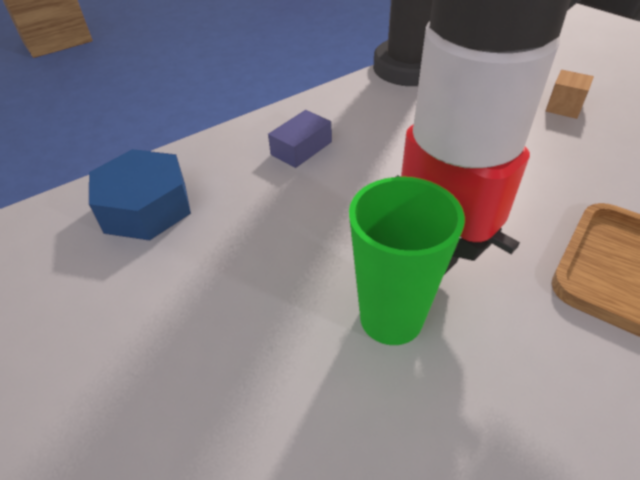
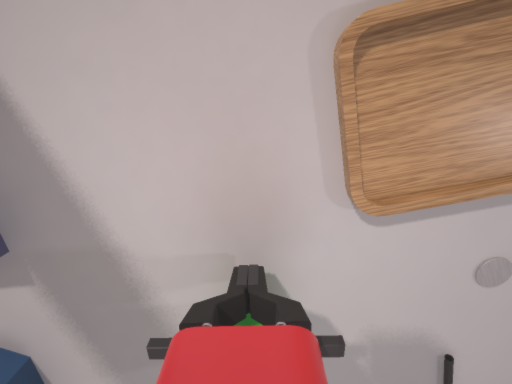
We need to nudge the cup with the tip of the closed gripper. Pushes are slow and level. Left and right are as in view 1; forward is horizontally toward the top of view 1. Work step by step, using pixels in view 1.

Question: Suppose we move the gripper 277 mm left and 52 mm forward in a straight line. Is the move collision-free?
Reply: Path of the gripper's tip: (438, 262) to (87, 219)
Height above the table: 15 mm to 15 mm
After 3 mm, the body of the gripper hits the cup at (446, 190).
Answer: No.
